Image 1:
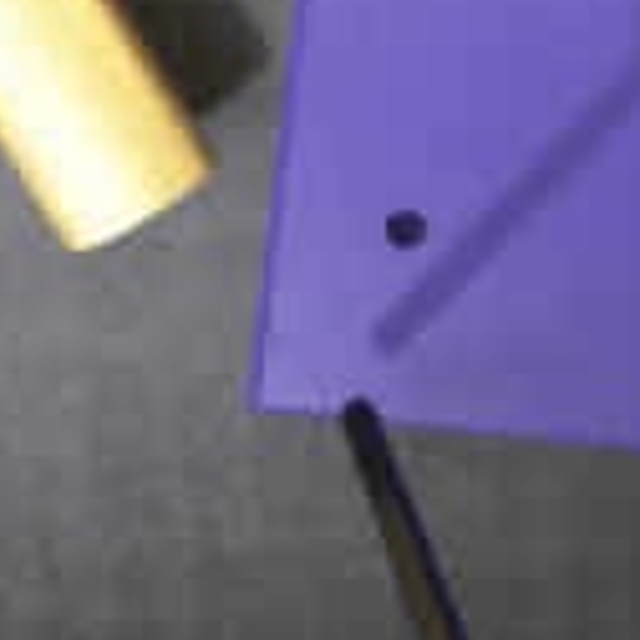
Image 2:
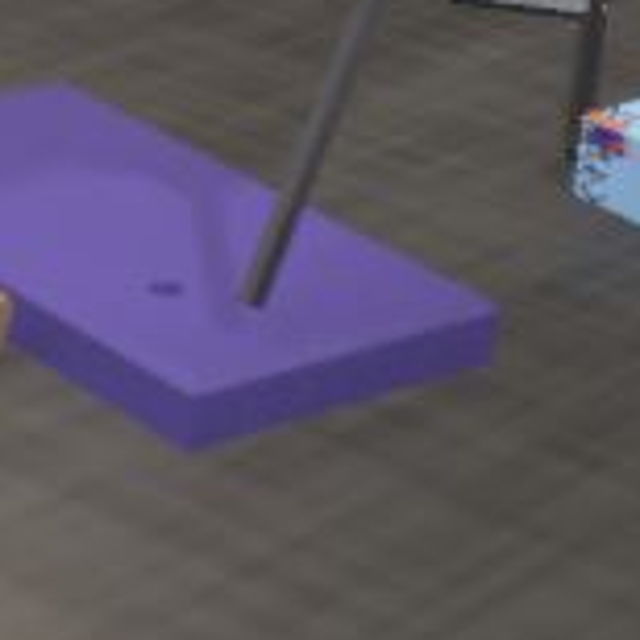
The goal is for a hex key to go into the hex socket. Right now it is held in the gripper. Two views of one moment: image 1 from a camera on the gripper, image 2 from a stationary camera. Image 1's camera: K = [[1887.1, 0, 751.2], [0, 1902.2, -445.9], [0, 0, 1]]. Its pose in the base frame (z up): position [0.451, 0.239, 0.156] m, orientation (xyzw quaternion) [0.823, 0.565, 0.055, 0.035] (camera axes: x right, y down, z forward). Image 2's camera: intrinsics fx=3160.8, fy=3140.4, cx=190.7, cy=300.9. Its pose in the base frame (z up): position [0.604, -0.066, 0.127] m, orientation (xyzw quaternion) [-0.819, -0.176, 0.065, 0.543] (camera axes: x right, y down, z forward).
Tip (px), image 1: (356, 412)
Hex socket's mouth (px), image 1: (405, 229)
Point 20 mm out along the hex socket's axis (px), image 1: (368, 361)
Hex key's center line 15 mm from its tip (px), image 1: (401, 529)
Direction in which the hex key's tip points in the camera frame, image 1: [-0.41, -0.17, 0.90]
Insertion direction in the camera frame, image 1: [-0.05, -0.12, 0.99]
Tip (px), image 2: (249, 304)
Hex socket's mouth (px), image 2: (166, 288)
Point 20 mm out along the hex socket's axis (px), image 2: (183, 92)
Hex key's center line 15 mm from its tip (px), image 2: (310, 153)
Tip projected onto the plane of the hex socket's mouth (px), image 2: (245, 345)
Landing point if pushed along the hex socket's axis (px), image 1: (363, 383)

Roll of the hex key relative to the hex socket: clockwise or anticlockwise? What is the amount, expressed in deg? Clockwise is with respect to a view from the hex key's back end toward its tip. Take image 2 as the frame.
Hard to tell from this view: somewhere between 2.0° anticlockwise and 35.0° anticlockwise. A closer look or another angle would help.

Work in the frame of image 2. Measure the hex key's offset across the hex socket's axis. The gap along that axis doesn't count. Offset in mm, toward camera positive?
11.3 mm

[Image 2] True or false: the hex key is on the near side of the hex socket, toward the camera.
True

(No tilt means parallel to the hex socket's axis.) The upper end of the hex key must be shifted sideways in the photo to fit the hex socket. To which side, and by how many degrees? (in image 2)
Left, 16.0°

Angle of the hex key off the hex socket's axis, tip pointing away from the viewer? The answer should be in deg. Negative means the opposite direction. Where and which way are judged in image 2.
-14.5

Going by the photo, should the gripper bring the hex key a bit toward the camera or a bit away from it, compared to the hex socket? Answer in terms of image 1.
A bit toward the camera, 13.8 mm.

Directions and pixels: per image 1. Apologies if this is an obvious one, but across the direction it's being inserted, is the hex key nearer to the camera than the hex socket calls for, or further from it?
further
